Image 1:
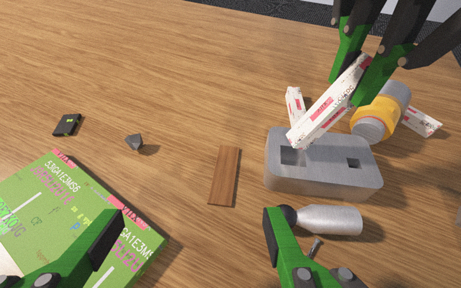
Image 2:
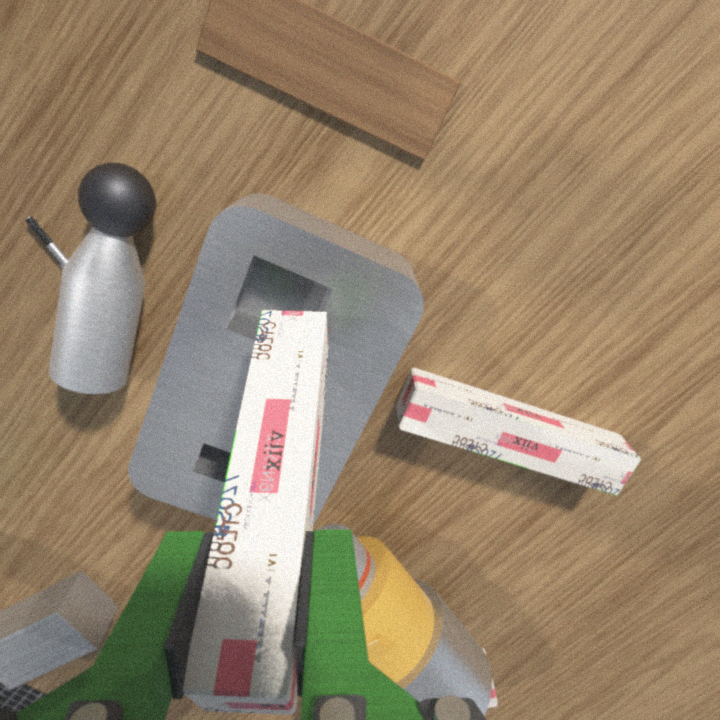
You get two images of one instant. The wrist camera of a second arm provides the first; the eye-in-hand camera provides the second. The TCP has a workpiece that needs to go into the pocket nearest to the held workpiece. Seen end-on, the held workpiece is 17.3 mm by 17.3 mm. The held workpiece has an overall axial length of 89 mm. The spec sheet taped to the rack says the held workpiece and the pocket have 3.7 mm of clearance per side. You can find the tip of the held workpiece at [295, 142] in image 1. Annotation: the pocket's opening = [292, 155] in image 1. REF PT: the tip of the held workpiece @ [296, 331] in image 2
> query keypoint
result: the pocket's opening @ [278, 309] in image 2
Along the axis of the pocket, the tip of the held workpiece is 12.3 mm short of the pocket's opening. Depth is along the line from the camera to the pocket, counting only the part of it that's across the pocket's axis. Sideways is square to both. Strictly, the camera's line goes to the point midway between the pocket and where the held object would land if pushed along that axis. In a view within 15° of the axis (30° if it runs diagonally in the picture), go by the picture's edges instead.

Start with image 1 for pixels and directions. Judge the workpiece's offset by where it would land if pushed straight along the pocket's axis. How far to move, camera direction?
6.5 mm toward the camera.
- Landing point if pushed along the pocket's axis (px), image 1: [292, 150]
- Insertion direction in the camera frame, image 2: [-0.01, -0.40, 0.92]
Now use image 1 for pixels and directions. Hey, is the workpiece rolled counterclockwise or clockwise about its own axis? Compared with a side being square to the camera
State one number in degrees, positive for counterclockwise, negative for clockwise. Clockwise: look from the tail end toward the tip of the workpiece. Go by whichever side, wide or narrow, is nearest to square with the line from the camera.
-33
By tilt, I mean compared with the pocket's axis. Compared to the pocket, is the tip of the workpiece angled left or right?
Left.
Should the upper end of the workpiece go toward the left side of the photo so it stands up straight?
Yes
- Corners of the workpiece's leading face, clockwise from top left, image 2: [265, 310], [324, 312], [326, 351], [271, 349]
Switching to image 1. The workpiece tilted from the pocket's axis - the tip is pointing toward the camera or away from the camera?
Toward
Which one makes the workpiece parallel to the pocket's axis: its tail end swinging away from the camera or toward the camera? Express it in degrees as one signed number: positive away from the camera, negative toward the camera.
-17
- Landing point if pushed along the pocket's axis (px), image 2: [300, 317]
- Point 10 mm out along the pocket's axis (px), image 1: [295, 149]
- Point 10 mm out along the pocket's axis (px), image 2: [274, 320]
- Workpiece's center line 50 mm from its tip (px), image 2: [272, 496]
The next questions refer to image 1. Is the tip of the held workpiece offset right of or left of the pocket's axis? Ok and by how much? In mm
Left, 2.7 mm
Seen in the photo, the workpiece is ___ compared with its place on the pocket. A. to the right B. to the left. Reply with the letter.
B
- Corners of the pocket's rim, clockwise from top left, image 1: [280, 145], [304, 147], [306, 167], [280, 164]
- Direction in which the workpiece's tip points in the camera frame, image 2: [0.03, -0.76, 0.65]
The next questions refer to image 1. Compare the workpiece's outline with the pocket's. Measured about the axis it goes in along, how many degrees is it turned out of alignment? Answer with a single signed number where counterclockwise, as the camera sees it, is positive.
+24 degrees
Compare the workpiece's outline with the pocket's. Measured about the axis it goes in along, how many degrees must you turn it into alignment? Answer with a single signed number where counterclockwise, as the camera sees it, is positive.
-24 degrees
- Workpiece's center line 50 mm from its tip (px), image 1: [334, 103]
